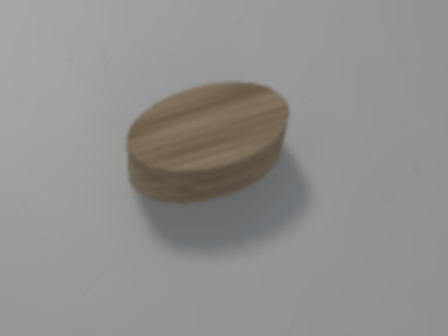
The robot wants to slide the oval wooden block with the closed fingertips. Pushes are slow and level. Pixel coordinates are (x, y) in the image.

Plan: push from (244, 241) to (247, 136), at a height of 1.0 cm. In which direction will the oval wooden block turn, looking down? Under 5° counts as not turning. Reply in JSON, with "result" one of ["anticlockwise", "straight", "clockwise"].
{"result": "anticlockwise"}
